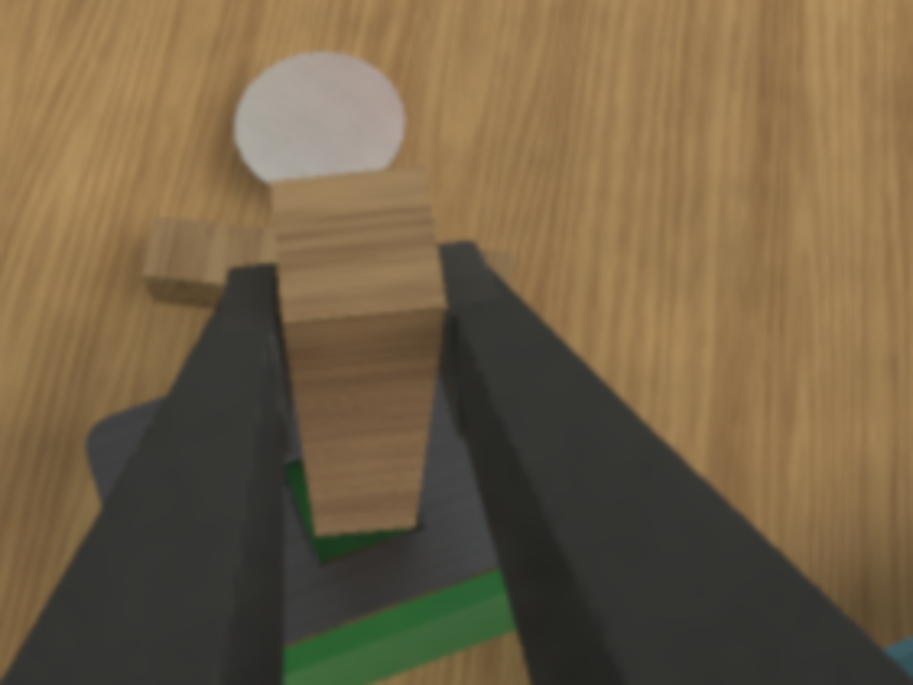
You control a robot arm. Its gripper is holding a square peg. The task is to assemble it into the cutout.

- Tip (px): (360, 483)
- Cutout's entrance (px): (351, 493)
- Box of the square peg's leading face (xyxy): [307, 432, 414, 535]
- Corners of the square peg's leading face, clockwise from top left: (307, 441), (402, 432), (414, 526), (316, 535)
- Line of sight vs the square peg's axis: 16°
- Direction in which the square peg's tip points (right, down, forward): [0.07, 0.41, 0.91]
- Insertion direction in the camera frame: [0.08, 0.41, 0.91]
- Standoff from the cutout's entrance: 6.5 mm
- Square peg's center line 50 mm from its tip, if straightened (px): (354, 388)
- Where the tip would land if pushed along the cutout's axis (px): (360, 492)
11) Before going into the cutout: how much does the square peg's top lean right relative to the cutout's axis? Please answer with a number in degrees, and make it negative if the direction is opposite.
1
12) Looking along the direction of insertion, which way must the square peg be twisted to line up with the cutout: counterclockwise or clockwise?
counterclockwise
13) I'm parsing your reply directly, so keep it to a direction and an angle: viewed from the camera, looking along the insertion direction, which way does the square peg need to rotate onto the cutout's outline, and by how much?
counterclockwise 15°
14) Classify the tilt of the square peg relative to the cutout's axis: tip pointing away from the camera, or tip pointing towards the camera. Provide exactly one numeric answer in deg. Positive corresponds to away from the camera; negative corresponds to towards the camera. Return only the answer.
0
